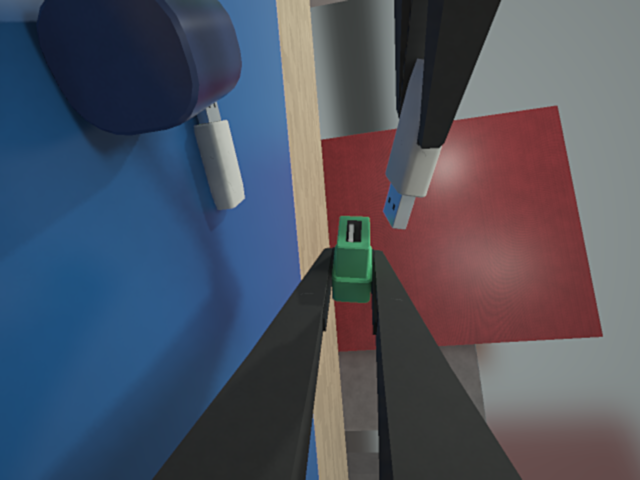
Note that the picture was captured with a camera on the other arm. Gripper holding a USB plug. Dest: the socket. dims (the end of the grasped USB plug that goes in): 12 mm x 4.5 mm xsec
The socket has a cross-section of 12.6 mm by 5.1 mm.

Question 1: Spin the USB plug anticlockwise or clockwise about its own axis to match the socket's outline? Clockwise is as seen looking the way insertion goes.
Clockwise
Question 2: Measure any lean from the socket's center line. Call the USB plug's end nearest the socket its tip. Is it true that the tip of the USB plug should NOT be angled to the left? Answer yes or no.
yes
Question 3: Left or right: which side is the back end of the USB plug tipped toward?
Right
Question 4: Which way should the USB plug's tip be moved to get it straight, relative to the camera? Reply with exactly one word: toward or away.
away
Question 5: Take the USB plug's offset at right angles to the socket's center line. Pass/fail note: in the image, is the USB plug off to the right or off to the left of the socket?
Off to the right
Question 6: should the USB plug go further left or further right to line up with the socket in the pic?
further left
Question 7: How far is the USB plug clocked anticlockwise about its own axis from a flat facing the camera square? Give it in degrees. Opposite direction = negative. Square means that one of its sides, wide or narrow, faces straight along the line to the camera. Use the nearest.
22
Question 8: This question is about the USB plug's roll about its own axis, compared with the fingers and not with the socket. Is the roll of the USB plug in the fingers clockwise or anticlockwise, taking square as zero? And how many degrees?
0°
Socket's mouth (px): (354, 230)
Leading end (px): (393, 220)
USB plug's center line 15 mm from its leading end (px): (406, 176)
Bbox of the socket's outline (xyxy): [345, 219, 361, 242]
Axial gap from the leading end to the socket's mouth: 4.8 mm
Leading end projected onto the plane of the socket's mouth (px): (392, 232)
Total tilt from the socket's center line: 13°
